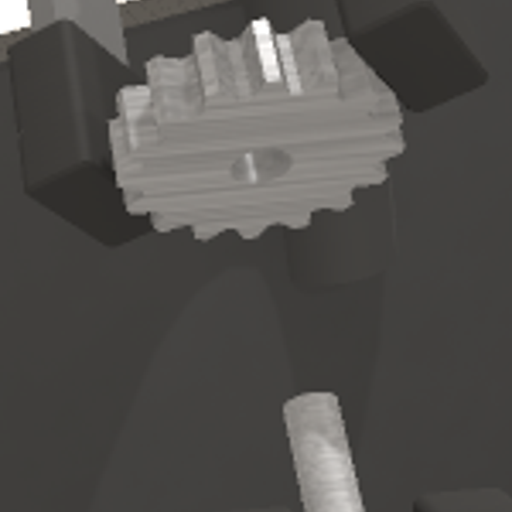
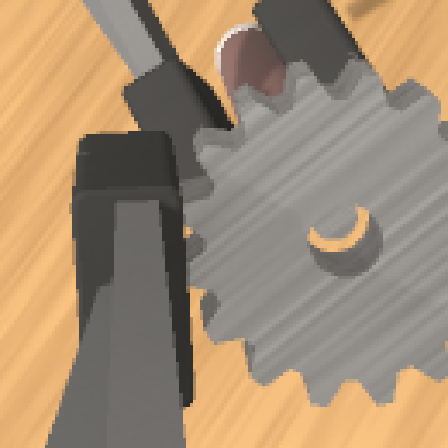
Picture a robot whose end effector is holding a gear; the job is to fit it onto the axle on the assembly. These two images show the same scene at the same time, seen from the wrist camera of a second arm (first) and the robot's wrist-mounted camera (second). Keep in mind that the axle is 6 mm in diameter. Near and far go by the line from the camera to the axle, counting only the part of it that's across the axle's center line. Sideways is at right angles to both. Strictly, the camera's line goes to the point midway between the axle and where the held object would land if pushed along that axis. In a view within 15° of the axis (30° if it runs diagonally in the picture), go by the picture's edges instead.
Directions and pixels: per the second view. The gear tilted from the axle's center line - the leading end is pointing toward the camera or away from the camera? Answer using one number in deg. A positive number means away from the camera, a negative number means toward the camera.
0
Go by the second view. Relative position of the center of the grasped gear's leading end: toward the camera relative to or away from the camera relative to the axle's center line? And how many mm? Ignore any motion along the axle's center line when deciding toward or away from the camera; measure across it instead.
8.5 mm toward
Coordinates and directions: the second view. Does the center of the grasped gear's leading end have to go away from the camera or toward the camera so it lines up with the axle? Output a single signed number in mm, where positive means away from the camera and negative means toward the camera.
8.5
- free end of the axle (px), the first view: (310, 403)
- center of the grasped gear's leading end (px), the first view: (261, 166)
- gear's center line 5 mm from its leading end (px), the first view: (253, 130)
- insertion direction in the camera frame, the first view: [0.13, 0.86, -0.50]
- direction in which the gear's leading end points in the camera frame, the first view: [0.13, 0.86, -0.50]
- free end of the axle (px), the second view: (333, 215)
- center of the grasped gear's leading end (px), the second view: (333, 216)
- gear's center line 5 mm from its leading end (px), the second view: (340, 231)
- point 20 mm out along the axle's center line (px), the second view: (361, 269)
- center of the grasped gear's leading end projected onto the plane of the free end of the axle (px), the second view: (300, 154)
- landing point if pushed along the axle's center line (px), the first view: (307, 373)
